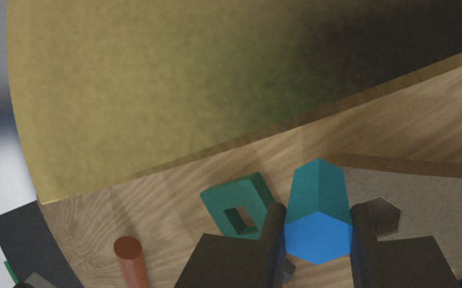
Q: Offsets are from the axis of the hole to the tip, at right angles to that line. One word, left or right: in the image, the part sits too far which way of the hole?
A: left
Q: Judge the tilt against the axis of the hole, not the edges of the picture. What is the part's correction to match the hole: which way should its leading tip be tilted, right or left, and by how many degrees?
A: Right, 18.6 degrees
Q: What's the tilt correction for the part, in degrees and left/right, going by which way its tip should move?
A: 18.6° right
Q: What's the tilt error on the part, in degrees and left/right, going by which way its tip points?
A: 18.6° left
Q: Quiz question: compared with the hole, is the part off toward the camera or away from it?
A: Toward it
